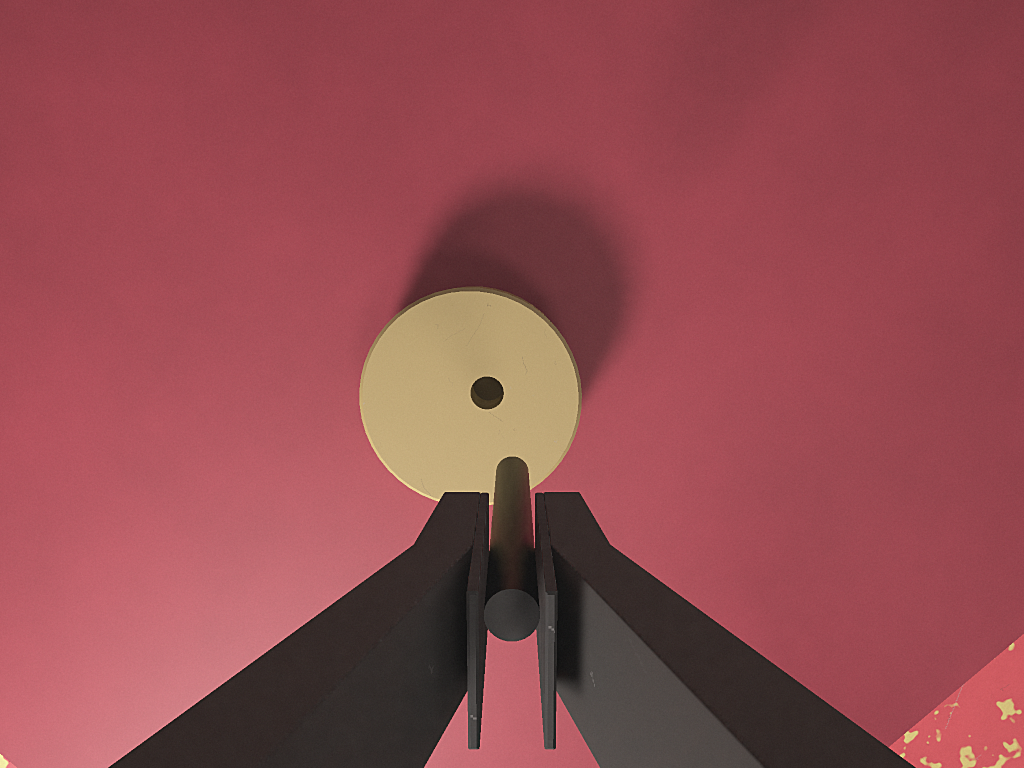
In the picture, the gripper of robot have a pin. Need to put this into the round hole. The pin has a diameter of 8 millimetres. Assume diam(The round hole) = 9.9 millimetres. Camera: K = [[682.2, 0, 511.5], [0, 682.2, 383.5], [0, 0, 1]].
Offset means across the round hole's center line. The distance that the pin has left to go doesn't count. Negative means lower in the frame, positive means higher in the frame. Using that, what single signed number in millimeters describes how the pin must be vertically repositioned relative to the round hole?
+13 mm
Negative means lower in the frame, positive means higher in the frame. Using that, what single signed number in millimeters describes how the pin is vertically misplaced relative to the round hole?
-13 mm
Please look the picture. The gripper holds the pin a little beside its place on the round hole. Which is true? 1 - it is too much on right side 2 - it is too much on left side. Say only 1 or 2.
1
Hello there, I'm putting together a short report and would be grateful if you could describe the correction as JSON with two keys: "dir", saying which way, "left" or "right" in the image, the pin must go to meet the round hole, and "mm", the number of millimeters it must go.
{"dir": "left", "mm": 7}
